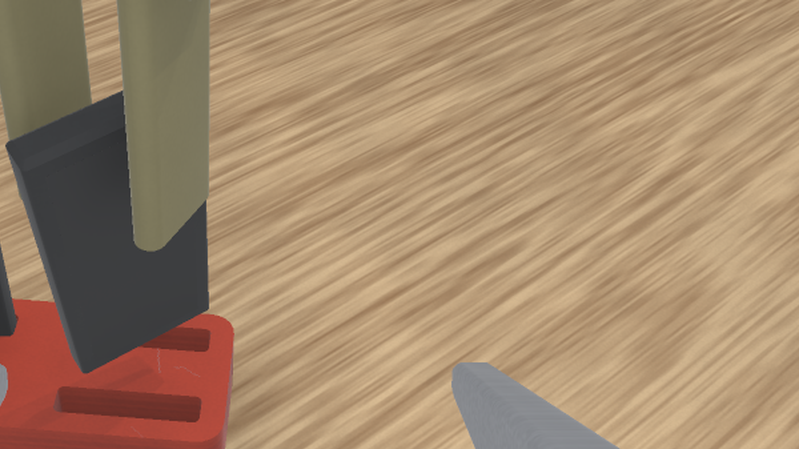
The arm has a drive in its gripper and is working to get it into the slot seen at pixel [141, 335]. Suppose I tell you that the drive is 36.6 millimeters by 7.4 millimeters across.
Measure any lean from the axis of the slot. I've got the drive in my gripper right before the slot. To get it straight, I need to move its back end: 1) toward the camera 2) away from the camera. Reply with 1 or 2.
2
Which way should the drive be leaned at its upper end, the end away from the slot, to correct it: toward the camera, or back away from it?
Back away from it
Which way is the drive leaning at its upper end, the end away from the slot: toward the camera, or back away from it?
Toward the camera
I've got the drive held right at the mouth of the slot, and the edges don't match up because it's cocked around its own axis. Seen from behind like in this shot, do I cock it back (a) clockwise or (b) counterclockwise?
a
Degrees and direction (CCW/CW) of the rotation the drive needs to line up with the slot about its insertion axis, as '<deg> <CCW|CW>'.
37 CW
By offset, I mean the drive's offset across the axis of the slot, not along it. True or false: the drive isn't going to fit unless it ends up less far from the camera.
False
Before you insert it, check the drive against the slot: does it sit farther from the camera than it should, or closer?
Closer
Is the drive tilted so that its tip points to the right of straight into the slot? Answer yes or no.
yes
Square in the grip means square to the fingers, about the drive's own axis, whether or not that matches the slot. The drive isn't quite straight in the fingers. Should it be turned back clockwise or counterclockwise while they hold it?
It should be turned back counterclockwise, 30 degrees.
